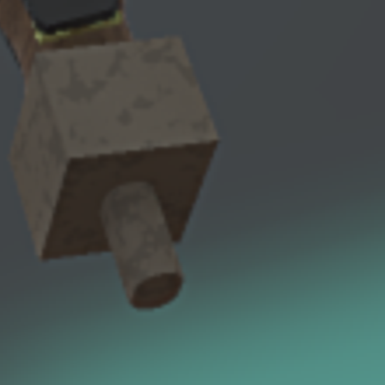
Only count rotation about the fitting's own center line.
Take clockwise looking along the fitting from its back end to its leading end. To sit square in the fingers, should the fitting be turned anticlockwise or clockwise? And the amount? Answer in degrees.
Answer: clockwise, 13°

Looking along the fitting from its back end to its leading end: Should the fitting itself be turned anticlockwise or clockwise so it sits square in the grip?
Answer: clockwise

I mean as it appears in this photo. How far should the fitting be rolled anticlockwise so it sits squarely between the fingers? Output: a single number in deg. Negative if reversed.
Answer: +13
